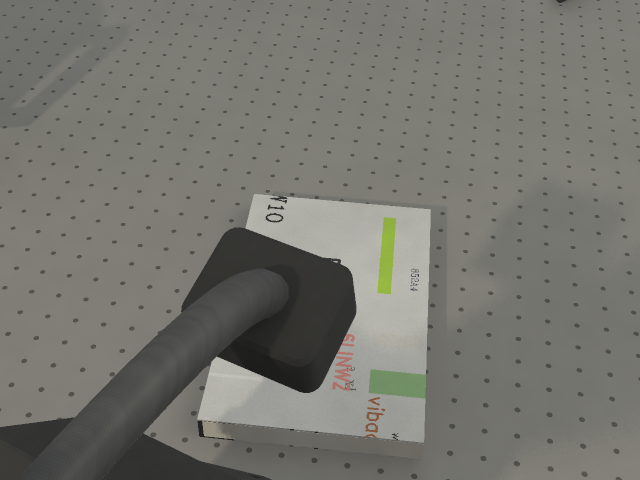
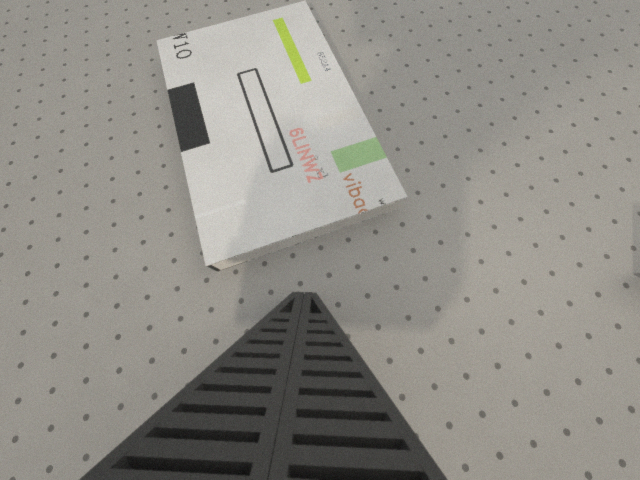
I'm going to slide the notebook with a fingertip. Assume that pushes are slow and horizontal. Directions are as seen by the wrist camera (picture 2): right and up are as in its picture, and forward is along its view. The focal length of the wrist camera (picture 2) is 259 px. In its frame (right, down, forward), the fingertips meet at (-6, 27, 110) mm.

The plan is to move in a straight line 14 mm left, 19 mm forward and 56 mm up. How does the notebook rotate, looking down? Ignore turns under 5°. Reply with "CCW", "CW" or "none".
none

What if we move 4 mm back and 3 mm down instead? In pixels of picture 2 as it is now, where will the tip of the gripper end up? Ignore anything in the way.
(304, 313)
